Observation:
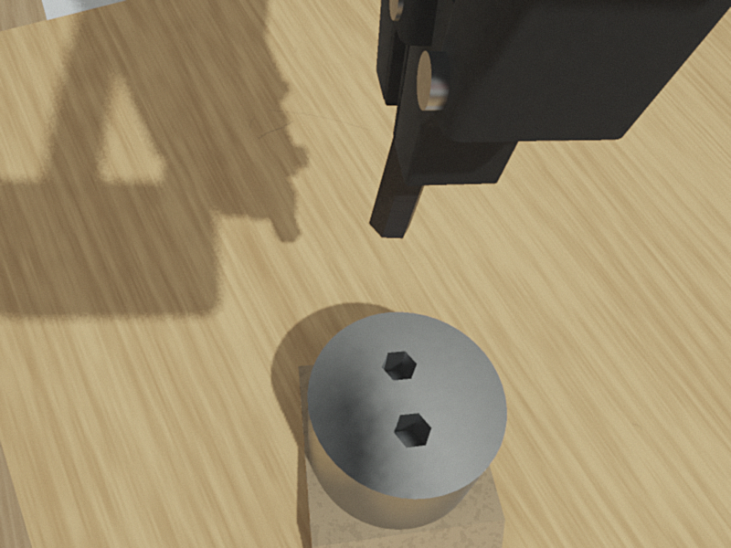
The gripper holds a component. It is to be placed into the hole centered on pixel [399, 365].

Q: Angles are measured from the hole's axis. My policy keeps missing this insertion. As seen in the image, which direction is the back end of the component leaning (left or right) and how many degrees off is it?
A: Right, 6 degrees
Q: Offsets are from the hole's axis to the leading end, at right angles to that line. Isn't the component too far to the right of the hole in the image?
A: No
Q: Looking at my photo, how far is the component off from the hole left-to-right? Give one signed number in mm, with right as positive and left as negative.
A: -7.7 mm
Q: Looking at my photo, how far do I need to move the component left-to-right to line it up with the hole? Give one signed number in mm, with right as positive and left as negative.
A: +7.7 mm
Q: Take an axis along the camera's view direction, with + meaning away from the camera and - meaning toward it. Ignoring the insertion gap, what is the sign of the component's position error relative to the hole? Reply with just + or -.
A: +
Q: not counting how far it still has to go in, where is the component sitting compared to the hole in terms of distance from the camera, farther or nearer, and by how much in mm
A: farther, 6.7 mm
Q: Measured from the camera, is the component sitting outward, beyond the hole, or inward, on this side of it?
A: Outward
